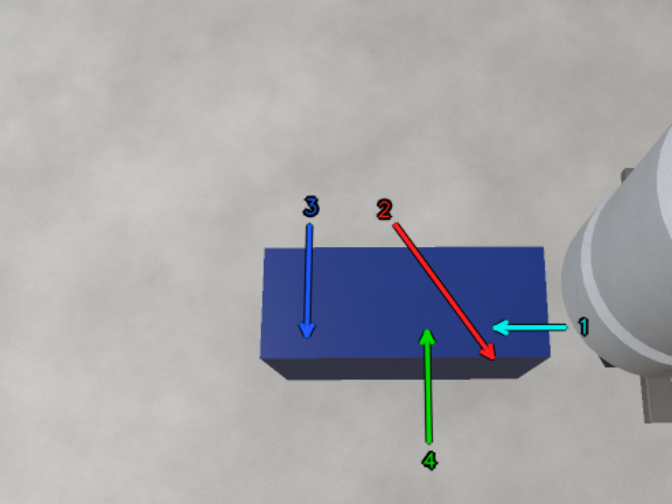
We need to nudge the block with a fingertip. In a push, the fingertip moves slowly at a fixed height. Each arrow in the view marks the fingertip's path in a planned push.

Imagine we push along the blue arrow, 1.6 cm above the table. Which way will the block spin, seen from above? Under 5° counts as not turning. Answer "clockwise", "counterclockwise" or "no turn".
counterclockwise
